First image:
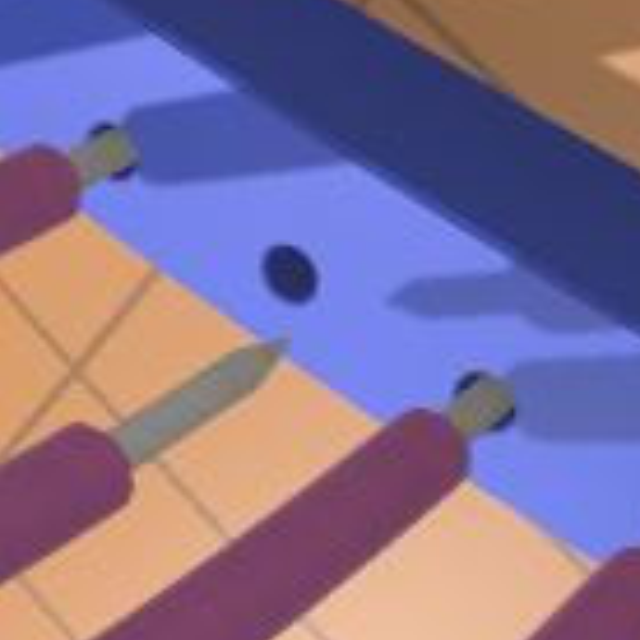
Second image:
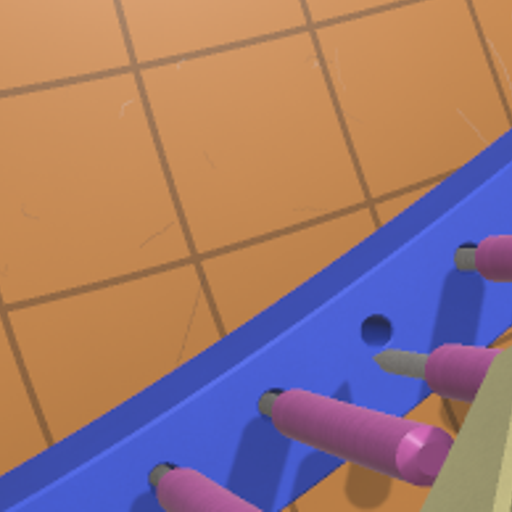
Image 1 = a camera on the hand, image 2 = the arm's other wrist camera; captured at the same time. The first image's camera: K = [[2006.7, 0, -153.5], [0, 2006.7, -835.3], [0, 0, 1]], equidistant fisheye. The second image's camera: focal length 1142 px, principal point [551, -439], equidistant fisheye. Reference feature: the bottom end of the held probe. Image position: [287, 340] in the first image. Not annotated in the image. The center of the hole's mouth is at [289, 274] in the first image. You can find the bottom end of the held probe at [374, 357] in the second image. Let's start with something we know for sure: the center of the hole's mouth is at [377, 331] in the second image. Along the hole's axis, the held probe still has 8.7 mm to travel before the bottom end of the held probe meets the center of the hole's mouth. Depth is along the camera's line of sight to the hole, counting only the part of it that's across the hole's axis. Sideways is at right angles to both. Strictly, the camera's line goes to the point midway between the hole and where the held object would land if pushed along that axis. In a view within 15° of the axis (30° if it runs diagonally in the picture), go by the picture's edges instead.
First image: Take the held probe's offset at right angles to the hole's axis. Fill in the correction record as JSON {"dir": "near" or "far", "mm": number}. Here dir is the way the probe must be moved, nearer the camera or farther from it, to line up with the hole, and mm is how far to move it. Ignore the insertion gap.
{"dir": "far", "mm": 3.4}
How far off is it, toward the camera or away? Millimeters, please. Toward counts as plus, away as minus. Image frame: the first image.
+3.4 mm
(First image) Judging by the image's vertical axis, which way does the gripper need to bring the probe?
Up
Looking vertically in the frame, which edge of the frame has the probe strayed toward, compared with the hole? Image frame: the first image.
The bottom edge
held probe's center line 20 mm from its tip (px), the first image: [150, 431]
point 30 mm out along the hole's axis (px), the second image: [457, 342]
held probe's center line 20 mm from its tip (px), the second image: [428, 367]
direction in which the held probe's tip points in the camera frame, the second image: [-0.55, 0.50, 0.67]
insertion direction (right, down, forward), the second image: [-0.55, 0.50, 0.67]
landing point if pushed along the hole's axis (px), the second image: [353, 354]
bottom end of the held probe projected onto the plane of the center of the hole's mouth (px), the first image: [341, 303]
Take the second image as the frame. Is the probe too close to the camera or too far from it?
Too close
